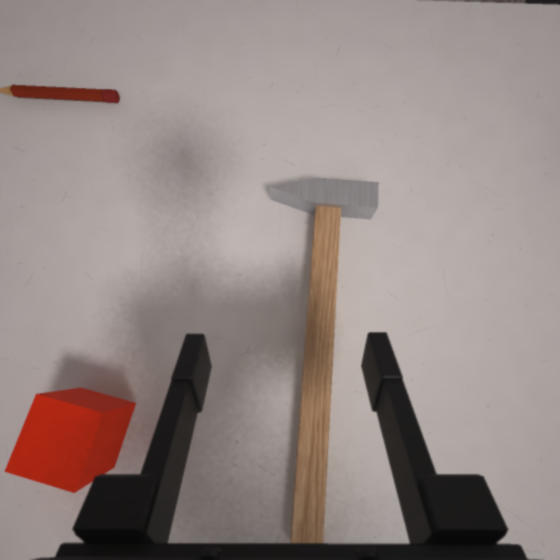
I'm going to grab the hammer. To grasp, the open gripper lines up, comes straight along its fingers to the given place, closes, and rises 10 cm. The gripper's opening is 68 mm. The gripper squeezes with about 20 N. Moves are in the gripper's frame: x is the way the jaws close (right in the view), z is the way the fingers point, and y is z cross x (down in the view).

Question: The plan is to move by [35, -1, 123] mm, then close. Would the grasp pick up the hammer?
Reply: Yes

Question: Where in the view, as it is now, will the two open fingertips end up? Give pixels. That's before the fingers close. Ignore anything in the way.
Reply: [286, 222] and [377, 221]
